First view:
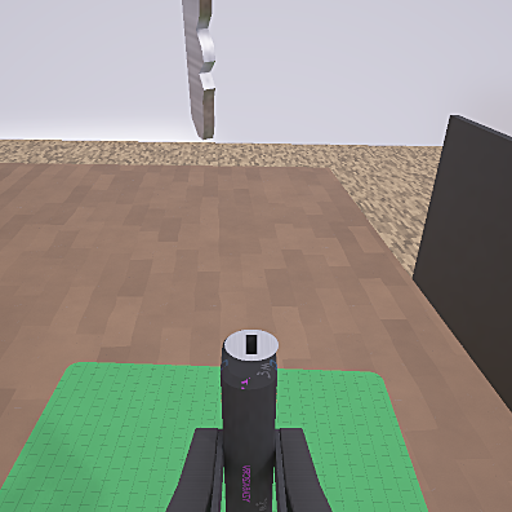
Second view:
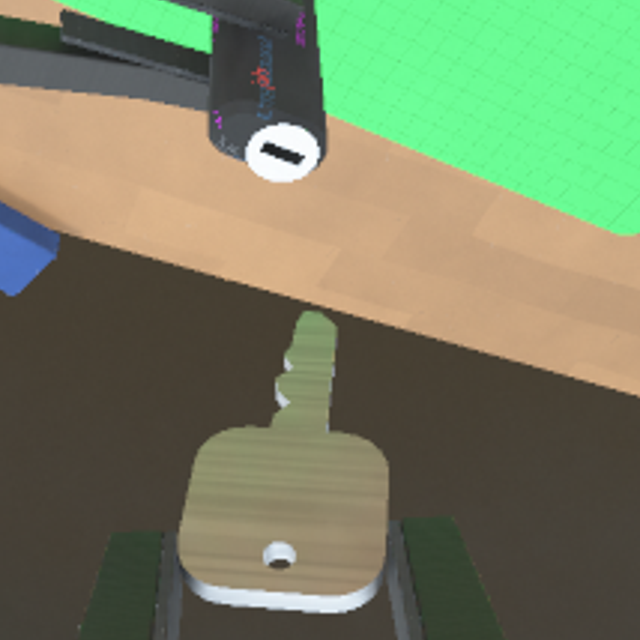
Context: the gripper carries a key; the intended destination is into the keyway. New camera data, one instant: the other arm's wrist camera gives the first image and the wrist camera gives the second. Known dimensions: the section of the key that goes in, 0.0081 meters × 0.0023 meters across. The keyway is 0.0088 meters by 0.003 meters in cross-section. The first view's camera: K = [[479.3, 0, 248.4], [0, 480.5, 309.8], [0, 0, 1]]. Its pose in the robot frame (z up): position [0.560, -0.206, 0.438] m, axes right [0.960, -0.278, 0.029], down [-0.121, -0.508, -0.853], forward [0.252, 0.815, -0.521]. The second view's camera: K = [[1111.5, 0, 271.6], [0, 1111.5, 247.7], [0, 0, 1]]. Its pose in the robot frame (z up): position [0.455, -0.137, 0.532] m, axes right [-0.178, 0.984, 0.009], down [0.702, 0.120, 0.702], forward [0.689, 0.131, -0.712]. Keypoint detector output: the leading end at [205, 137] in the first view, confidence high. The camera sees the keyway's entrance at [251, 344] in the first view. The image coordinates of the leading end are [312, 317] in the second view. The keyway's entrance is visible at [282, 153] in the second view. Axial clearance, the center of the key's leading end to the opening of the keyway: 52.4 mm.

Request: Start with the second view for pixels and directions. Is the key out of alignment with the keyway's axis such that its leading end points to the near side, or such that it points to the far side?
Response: far side
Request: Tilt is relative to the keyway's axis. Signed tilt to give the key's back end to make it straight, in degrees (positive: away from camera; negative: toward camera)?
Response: +4.7°
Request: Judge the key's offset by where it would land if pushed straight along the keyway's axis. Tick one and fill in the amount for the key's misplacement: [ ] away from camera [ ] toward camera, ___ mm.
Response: Toward camera, 9 mm
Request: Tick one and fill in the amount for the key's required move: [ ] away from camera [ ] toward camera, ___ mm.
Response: Away from camera, 9 mm
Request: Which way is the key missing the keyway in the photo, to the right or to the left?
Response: It's missing it to the right.
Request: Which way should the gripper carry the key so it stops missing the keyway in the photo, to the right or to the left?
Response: It should carry it to the left.
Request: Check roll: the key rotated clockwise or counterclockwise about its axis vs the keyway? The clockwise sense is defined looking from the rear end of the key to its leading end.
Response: counterclockwise
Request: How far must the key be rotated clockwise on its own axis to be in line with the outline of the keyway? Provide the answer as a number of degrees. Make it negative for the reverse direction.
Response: 28.3
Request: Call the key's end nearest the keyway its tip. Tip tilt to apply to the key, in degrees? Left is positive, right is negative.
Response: +7.5°
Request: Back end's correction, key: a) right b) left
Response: a
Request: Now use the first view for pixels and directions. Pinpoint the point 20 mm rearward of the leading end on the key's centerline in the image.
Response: [198, 23]
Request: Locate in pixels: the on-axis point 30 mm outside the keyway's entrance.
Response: [251, 237]
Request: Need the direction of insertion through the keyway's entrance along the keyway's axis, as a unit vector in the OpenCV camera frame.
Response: [0.00, 0.85, 0.52]
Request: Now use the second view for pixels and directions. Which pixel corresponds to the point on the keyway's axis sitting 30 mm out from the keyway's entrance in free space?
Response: [287, 259]
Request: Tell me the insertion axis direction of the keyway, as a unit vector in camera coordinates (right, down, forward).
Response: [-0.02, -0.68, 0.73]
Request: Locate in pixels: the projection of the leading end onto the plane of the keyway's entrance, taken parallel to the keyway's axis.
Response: [299, 115]
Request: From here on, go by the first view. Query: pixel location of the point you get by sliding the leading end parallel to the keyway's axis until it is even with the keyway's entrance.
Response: [215, 347]
